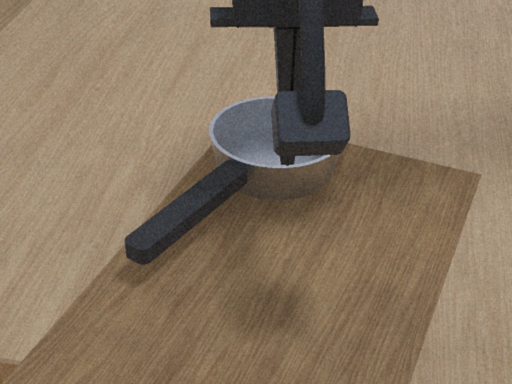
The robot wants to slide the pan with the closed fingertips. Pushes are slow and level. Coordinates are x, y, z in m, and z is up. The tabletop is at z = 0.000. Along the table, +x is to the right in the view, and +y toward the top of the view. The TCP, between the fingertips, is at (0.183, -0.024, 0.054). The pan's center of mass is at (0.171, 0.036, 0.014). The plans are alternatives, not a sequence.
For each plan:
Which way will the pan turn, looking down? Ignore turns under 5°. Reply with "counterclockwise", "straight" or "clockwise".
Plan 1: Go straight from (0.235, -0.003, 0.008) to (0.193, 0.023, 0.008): straight
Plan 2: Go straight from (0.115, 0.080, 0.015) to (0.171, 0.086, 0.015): clockwise
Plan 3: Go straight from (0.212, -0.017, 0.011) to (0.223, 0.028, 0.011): counterclockwise
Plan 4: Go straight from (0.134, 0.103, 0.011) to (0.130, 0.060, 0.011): counterclockwise
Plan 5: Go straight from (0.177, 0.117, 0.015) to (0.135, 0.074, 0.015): counterclockwise
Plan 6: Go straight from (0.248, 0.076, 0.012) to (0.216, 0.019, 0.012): clockwise
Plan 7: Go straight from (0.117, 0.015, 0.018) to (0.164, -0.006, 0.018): counterclockwise
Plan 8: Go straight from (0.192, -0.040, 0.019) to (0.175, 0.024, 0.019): straight
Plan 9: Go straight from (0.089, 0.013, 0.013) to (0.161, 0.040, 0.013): clockwise
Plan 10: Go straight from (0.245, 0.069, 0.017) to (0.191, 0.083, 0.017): counterclockwise
